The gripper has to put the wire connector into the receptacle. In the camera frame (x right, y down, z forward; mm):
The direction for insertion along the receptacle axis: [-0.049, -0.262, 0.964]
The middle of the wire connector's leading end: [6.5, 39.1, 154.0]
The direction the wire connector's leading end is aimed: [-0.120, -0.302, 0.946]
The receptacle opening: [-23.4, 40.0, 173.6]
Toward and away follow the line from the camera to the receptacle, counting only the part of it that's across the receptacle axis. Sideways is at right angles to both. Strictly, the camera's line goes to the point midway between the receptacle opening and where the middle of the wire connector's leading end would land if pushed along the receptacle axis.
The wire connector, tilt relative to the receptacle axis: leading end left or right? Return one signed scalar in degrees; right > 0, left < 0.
-4
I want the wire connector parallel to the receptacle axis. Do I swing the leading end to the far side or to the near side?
far side
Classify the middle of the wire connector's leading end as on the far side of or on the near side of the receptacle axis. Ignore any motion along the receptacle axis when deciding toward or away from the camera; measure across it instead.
near side
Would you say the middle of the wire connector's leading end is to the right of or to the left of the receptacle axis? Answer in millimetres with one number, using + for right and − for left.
+28.8
